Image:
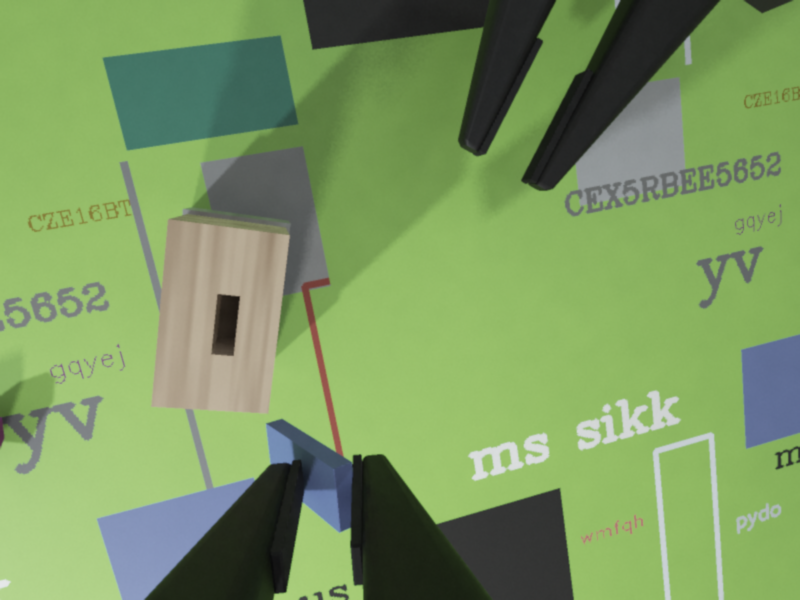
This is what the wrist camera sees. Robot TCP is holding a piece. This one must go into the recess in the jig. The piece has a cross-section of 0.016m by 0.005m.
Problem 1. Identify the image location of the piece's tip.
[276, 447]
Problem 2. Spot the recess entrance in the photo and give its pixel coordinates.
[225, 325]
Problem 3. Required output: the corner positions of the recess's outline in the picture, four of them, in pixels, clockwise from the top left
[217, 293], [240, 296], [233, 356], [211, 354]
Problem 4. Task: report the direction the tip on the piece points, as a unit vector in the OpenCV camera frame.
[-0.59, -0.10, 0.80]
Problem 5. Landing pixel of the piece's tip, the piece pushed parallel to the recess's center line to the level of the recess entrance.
[276, 442]
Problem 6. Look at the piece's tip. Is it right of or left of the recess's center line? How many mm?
right, 16.6 mm
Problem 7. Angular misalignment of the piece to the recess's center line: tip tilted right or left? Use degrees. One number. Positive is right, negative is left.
-23
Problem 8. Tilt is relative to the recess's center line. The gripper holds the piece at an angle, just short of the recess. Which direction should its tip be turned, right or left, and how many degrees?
Right, 23 degrees
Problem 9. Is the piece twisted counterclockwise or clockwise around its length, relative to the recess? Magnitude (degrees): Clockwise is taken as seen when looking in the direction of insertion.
counterclockwise, 12°
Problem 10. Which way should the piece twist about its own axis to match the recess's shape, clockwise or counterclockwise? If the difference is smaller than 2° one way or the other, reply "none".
clockwise
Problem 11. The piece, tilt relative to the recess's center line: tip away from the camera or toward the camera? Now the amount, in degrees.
away, 6°
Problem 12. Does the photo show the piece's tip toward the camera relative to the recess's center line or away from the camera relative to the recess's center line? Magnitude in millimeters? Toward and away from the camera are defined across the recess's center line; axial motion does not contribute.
away, 33.5 mm
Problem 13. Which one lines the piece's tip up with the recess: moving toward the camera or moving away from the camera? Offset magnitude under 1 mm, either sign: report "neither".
toward
